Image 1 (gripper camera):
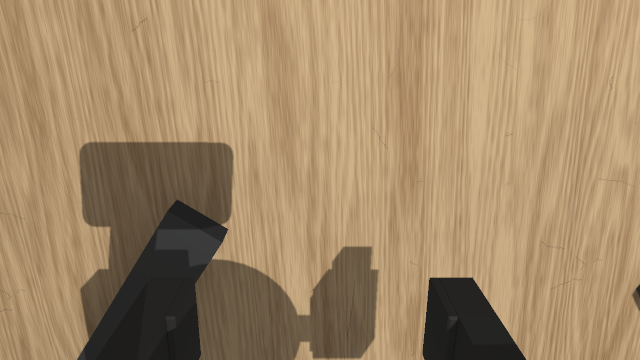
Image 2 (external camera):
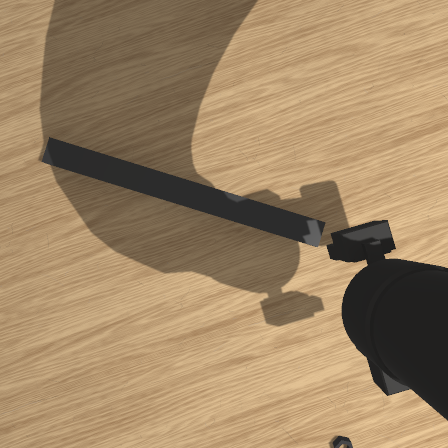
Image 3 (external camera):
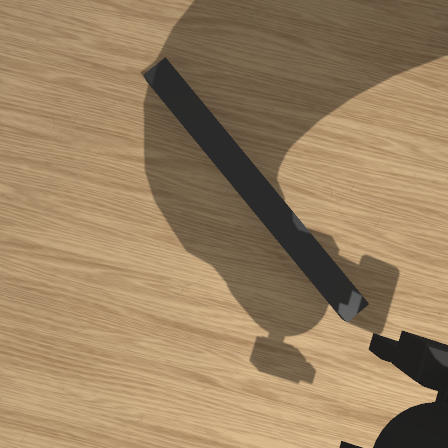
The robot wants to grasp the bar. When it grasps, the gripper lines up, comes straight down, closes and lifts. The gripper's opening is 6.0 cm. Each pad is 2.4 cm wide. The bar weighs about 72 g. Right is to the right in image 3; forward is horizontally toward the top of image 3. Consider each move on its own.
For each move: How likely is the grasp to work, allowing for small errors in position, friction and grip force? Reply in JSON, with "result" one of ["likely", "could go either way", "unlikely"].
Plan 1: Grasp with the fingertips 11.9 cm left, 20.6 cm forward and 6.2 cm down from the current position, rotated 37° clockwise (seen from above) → {"result": "likely"}
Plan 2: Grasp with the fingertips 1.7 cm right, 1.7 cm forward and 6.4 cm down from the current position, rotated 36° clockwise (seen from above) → {"result": "unlikely"}
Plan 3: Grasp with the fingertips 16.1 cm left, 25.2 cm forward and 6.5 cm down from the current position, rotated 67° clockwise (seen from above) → {"result": "unlikely"}
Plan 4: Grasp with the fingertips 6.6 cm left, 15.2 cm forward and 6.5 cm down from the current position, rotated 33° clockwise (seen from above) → {"result": "likely"}
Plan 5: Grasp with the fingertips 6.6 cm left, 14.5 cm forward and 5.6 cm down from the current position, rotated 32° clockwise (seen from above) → {"result": "could go either way"}
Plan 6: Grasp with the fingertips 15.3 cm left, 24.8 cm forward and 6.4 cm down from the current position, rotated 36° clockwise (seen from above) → {"result": "likely"}
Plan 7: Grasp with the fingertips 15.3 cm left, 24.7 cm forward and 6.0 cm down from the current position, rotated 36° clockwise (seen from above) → {"result": "likely"}
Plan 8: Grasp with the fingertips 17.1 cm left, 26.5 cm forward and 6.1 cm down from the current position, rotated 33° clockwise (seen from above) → {"result": "unlikely"}
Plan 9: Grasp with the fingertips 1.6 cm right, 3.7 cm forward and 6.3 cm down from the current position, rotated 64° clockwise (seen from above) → {"result": "unlikely"}
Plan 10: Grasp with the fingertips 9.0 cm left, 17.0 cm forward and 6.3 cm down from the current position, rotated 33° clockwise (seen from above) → {"result": "likely"}
